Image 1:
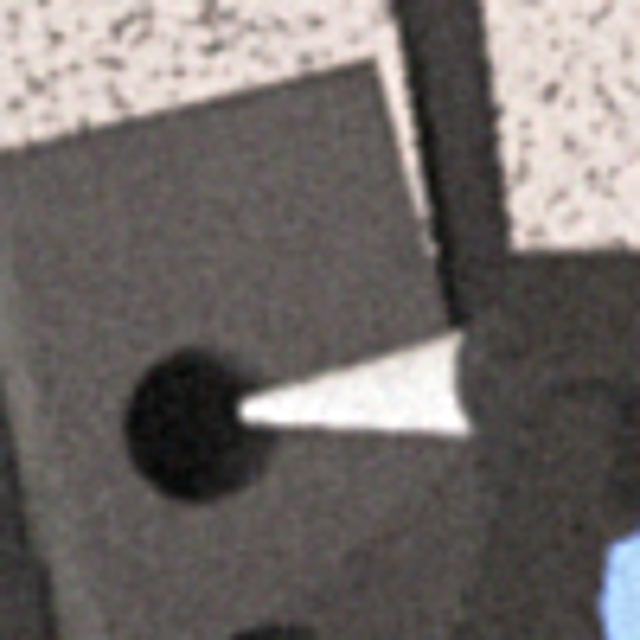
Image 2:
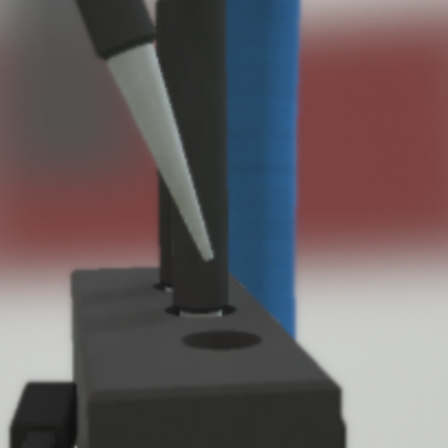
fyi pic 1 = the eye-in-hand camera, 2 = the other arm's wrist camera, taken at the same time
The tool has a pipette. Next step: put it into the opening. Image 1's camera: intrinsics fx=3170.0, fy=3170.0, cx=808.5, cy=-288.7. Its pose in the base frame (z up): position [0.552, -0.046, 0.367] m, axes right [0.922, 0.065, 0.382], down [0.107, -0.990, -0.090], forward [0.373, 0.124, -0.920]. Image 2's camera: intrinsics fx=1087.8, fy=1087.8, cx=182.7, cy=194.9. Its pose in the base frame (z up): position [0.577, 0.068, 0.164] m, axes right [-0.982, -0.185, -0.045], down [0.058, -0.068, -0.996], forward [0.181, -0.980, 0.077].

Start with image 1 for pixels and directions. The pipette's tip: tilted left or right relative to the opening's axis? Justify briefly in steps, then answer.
Tip at (252, 409)
20 mm back along its center line: (426, 387)
If it were straight, that would be at (311, 386)
The difference has a component of 119.1 px right
At about 17.08 px/mm, that's 119.1 / 17.08 = 7.0 mm
Its tail end leans asin(7.0 / 20) = 20° that way, so its tip points left
Answer: left
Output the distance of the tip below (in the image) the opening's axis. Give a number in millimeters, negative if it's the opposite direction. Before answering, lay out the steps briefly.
Tip at (252, 409), opening at (203, 424)
Gap along the axis ≈ 10.5 mm
Pushed straight in, it lands at (225, 420)
Its miss has a component of 5.0 px up in the image
Scale that way ≈ 15.52 px/mm
Offset = 5.0 / 15.52 = 0.3 mm
Answer: -0.3
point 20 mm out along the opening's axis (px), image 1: (254, 403)
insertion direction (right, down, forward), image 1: [-0.33, 0.27, 0.91]
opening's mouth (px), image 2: (221, 339)
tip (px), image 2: (208, 258)
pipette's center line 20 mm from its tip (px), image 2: (151, 110)
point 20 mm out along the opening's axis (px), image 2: (219, 183)
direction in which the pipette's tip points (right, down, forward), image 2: [0.36, 0.93, 0.04]
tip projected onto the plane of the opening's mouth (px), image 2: (209, 340)
